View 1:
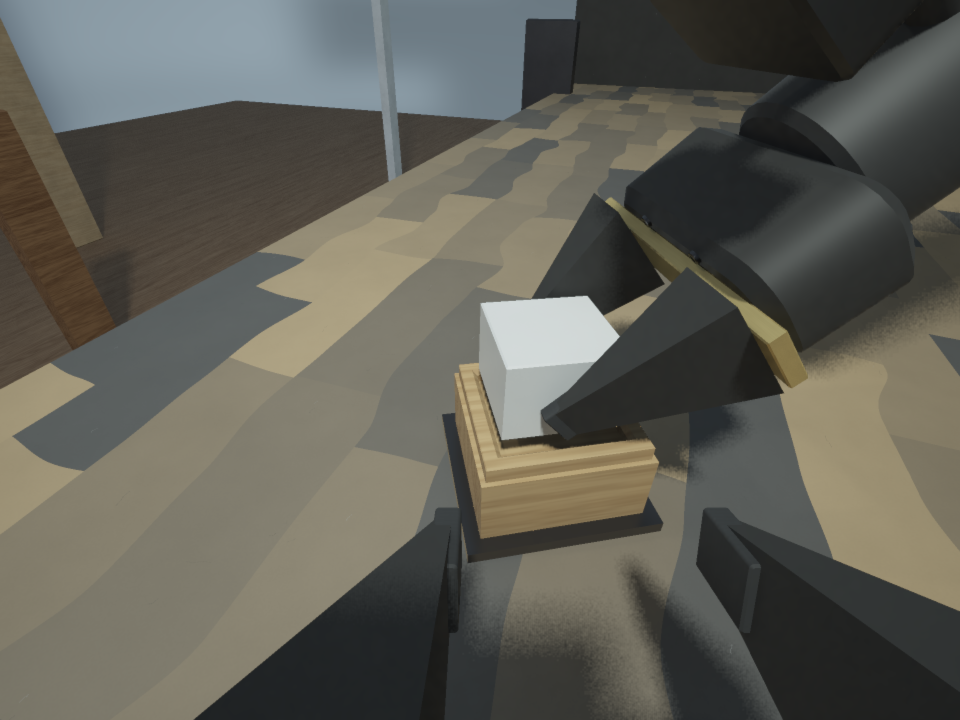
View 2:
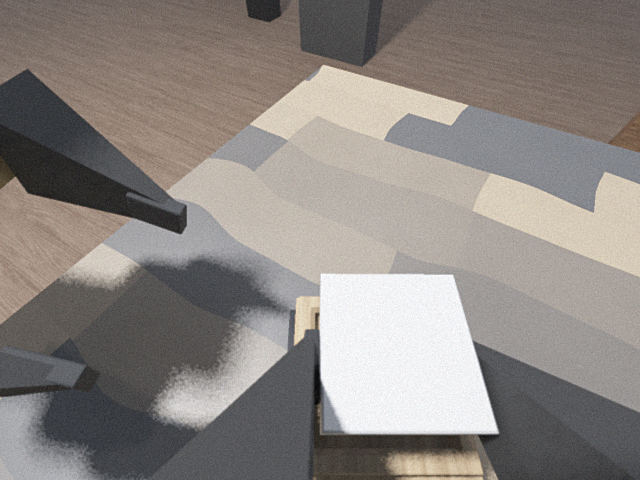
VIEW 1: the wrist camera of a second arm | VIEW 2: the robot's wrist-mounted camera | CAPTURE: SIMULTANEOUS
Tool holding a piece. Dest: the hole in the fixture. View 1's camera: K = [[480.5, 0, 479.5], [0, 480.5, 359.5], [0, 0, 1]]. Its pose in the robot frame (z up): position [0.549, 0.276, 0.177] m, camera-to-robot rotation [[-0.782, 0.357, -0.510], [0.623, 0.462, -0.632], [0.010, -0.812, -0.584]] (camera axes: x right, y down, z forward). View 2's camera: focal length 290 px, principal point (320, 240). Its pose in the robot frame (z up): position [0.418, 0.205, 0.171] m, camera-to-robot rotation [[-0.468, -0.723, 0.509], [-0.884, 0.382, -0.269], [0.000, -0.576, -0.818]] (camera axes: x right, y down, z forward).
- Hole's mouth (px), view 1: (547, 401)
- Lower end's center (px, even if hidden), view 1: (543, 396)
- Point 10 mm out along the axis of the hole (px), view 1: (549, 383)
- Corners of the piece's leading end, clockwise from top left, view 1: (480, 369), (576, 360), (616, 426), (502, 439)
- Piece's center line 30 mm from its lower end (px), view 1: (551, 335)
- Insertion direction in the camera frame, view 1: [-0.01, 0.81, 0.58]
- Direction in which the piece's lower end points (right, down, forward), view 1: [-0.02, 0.82, 0.57]
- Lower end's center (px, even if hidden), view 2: (378, 364)
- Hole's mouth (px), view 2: (377, 371)
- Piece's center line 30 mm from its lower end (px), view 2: (394, 345)
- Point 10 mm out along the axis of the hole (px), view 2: (381, 365)
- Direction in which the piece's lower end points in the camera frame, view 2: [-0.01, 0.56, 0.83]
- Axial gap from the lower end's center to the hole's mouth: 3.3 mm
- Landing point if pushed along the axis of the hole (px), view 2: (376, 366)
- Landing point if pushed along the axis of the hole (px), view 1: (542, 402)

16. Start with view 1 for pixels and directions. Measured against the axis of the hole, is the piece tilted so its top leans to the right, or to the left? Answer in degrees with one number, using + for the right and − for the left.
1

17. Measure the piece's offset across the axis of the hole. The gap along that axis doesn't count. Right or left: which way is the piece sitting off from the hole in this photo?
left

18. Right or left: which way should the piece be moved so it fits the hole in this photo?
right

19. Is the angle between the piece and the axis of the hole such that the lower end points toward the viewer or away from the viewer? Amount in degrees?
Toward, 1°

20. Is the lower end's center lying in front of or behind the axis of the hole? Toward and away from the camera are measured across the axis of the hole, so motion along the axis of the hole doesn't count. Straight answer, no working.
In front

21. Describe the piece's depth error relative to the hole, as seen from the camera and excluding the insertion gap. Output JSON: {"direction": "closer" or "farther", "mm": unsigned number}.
{"direction": "closer", "mm": 0.6}

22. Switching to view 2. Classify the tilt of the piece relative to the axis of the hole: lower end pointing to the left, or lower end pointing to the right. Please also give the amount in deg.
Left, 1°
